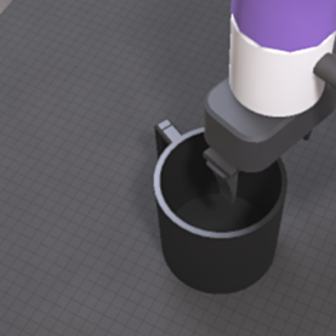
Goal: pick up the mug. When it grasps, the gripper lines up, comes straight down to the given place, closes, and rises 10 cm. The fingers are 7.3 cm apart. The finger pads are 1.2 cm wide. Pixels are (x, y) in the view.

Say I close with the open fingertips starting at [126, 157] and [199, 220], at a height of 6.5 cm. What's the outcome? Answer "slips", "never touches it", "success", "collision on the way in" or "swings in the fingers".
success
